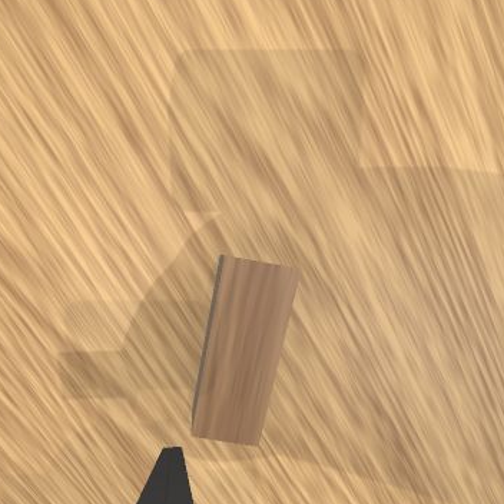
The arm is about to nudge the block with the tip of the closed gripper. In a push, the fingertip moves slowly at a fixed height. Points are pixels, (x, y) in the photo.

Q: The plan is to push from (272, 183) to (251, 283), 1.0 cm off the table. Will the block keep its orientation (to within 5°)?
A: Yes.
